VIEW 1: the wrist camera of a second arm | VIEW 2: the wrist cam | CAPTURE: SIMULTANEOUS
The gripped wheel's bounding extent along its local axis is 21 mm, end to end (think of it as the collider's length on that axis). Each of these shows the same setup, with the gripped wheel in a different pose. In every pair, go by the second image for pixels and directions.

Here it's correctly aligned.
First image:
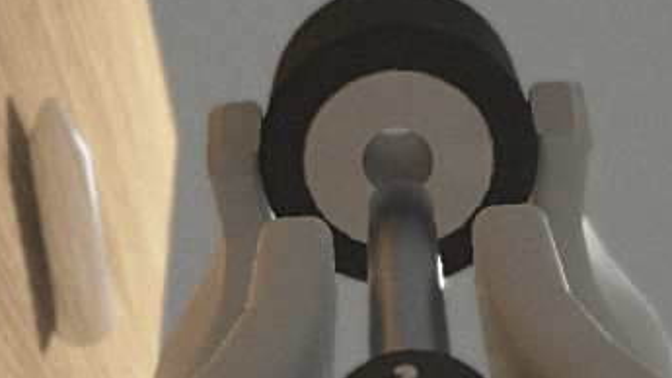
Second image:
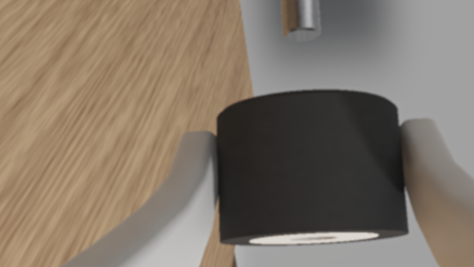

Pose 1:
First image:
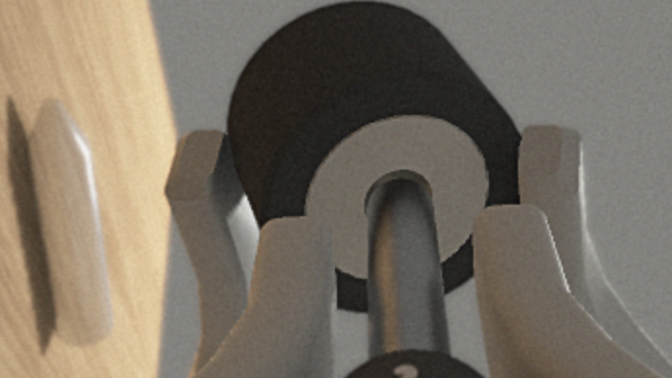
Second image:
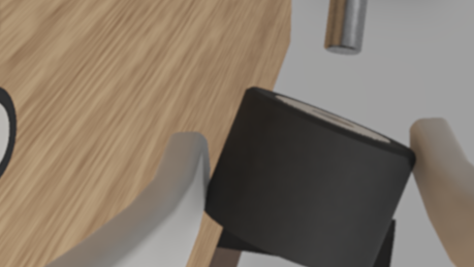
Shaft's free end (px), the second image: [342, 51]
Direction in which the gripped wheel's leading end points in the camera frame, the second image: [0.37, -0.93, -0.08]

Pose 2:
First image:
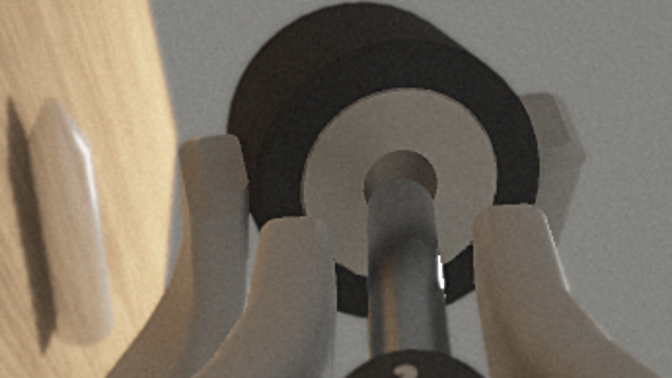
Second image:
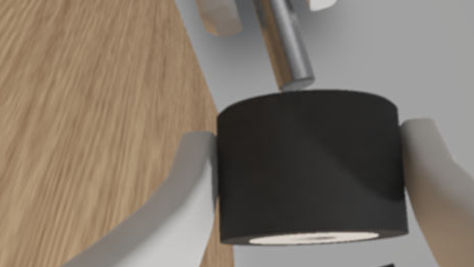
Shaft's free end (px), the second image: [297, 86]
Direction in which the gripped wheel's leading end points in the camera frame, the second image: [-0.04, -0.97, 0.25]

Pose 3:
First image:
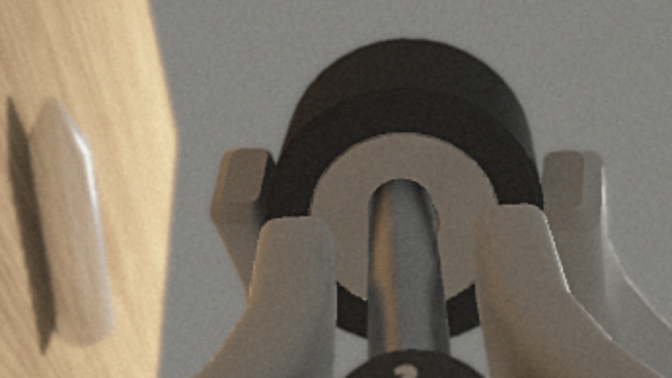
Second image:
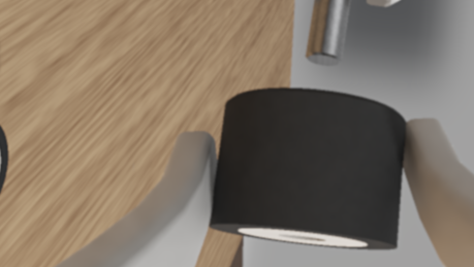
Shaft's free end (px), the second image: [323, 60]
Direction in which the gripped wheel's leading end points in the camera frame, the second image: [0.11, -0.96, 0.24]

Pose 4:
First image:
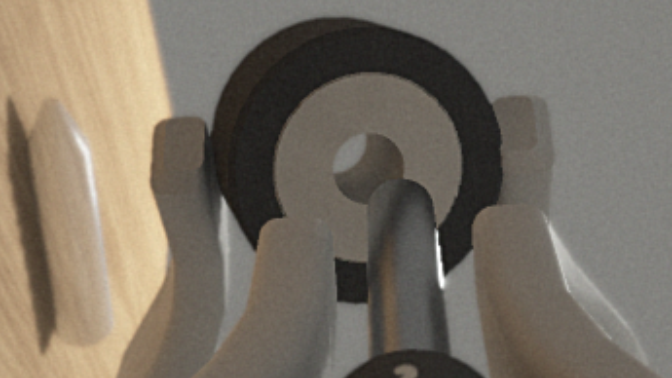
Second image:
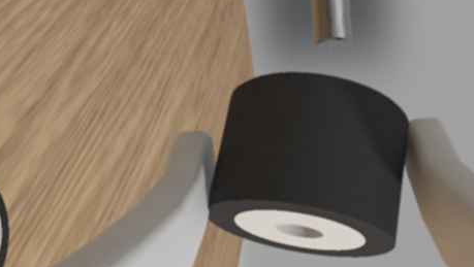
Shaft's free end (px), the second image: [333, 45]
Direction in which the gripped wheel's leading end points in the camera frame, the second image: [0.18, -0.90, 0.39]

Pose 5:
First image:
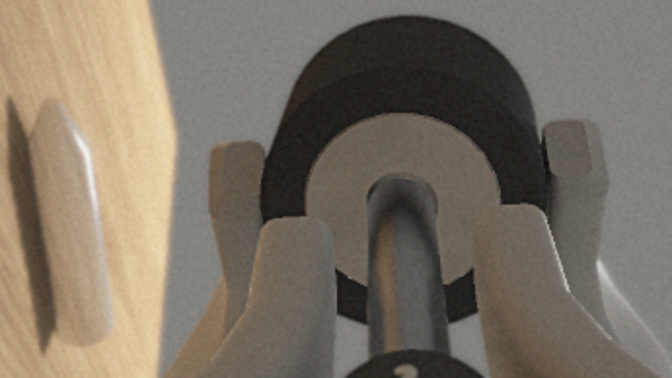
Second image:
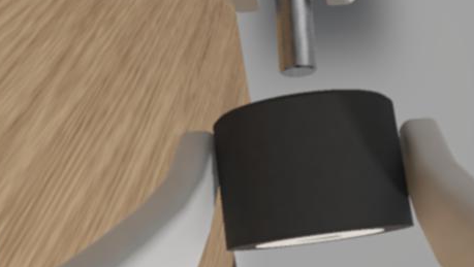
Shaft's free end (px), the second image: [298, 72]
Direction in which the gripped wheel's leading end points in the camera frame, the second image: [-0.13, -0.97, 0.23]
